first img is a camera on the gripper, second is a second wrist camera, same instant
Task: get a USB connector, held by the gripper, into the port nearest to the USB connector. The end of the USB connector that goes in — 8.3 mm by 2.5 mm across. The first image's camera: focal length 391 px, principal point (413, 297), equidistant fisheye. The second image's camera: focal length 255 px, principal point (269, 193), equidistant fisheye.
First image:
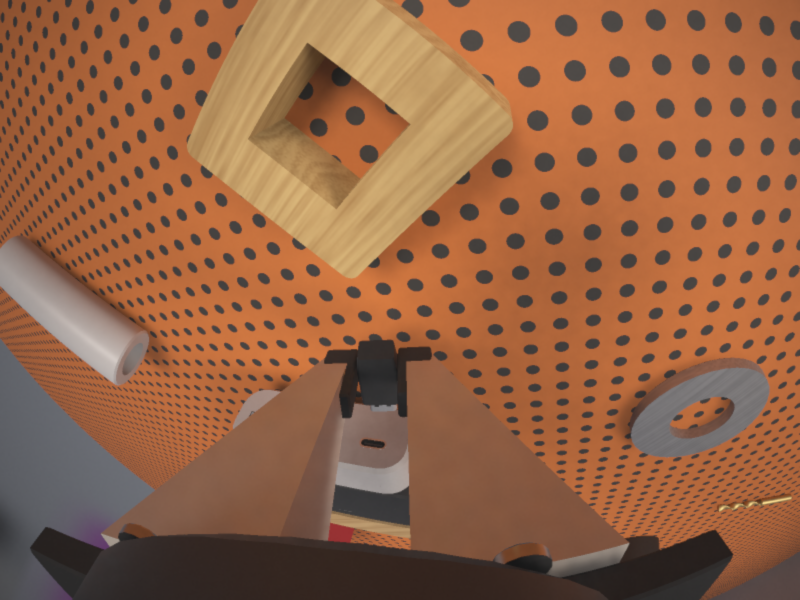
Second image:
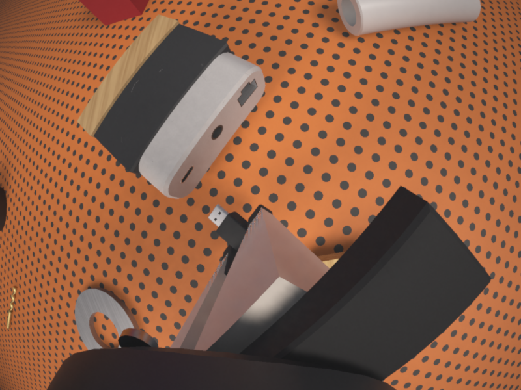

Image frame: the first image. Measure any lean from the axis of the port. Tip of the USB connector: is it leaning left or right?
Left.

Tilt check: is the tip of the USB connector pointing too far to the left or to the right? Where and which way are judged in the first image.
left

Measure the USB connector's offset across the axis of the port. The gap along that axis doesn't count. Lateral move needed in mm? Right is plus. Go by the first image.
-6.7 mm

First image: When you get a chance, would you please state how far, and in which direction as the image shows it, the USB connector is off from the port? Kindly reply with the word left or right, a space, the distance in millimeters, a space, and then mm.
right 6.7 mm

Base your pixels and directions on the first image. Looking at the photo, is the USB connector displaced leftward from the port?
No

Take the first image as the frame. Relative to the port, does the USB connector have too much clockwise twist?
No.

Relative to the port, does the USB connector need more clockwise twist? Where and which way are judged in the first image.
Yes.

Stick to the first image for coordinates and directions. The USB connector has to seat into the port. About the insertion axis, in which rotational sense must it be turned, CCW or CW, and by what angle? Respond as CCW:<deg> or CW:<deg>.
CW:13
